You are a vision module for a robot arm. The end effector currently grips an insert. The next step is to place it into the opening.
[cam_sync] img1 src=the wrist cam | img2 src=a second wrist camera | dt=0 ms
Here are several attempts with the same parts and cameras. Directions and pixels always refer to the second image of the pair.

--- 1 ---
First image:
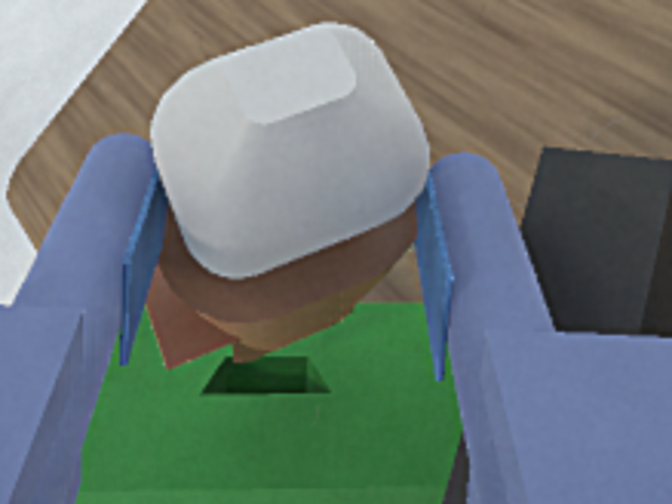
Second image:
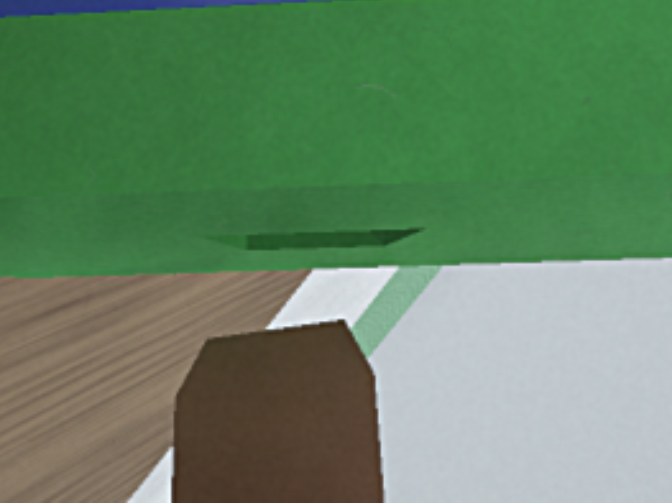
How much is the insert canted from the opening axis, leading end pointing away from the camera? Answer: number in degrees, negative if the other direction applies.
2

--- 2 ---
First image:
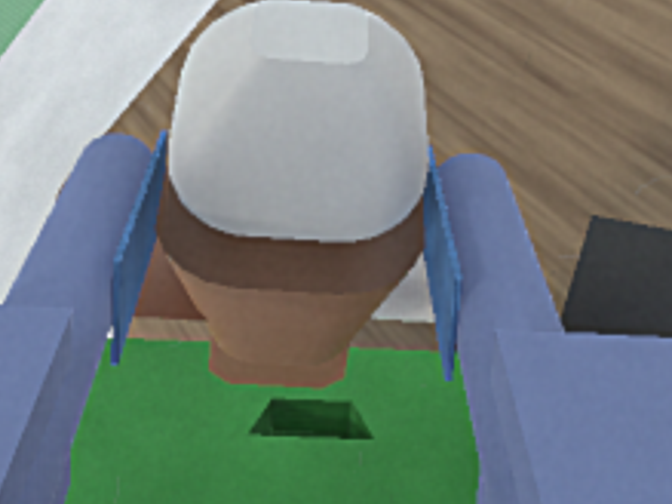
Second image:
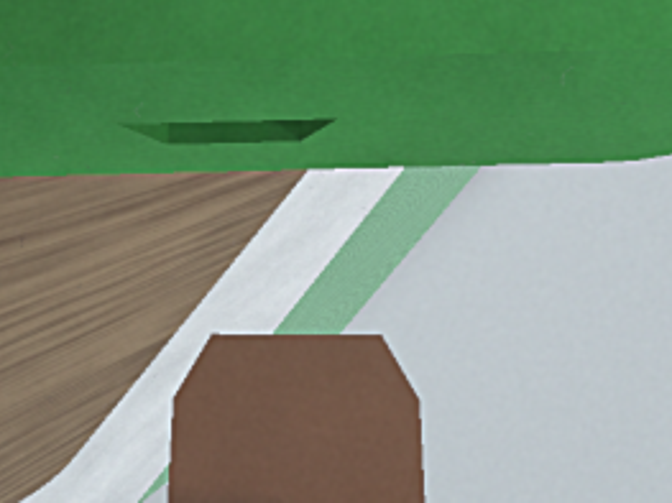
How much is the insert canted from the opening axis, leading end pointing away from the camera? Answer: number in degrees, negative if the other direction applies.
-9

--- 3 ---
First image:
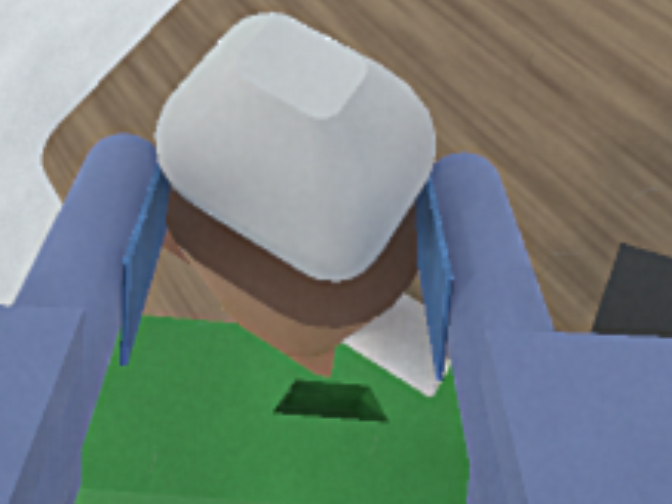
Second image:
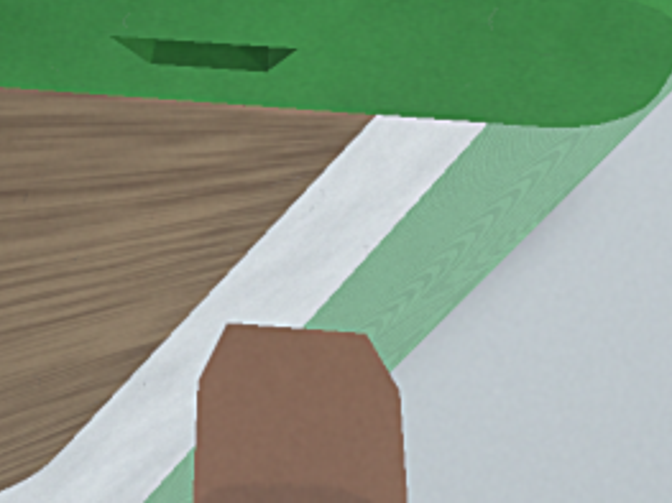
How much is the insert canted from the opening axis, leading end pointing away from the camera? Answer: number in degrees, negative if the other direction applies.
-3

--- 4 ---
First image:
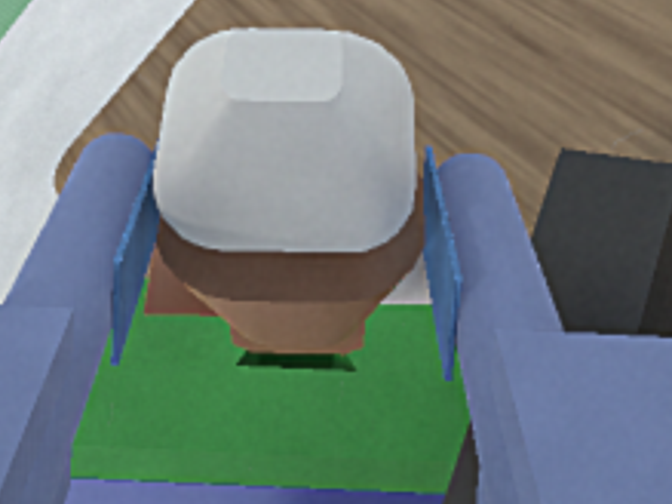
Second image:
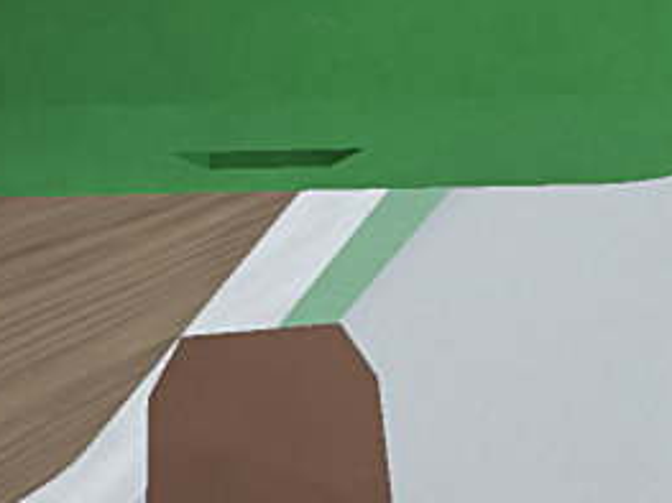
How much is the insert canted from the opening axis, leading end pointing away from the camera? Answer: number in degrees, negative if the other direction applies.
0

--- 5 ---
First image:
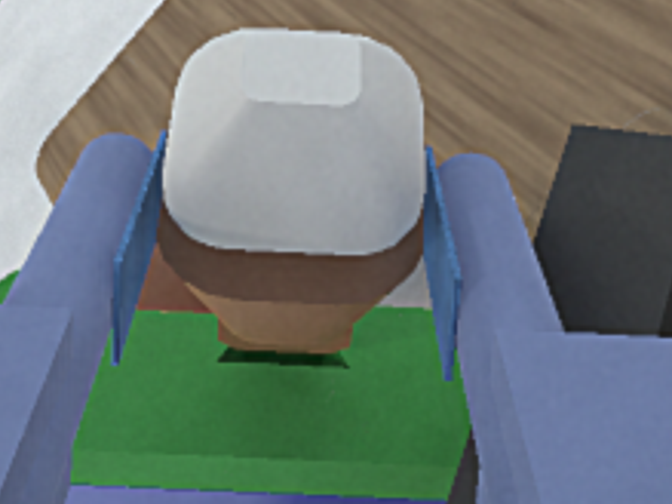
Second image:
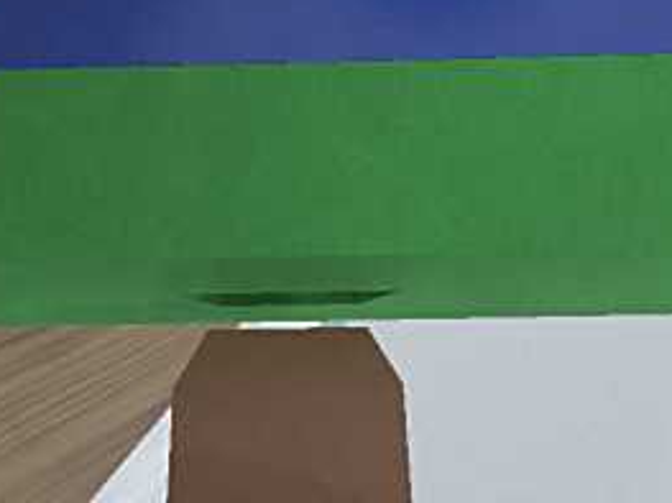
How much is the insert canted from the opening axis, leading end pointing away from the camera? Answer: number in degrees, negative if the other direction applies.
0
